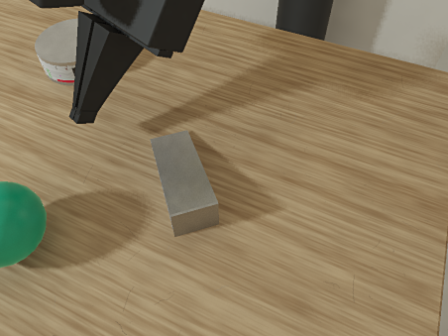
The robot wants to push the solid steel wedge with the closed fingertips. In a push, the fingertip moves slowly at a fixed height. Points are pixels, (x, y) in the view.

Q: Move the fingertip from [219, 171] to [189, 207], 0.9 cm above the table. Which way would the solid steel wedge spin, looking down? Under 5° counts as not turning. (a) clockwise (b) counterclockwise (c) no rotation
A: a
